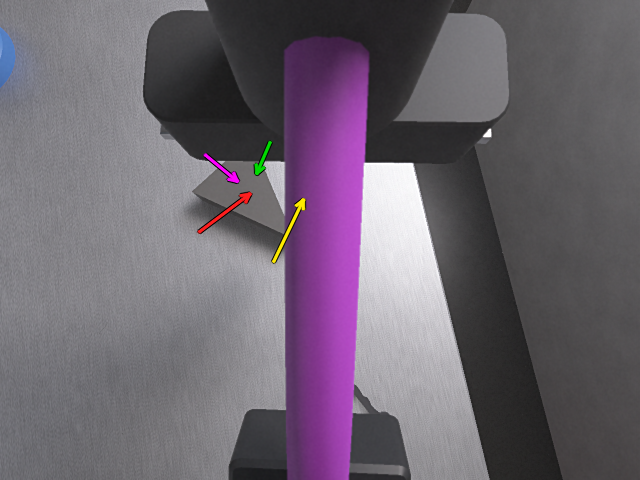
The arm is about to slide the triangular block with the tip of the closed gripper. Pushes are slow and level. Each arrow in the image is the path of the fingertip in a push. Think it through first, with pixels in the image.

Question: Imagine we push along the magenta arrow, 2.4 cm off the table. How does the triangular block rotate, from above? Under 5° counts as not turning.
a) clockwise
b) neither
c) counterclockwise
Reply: Center of mass: (248, 193)
Path: (205, 155) to (237, 181)
Looking along the push, its line passes 0.1 cm left of the center of mass.
That leaves almost no lever to turn it.
Answer: b
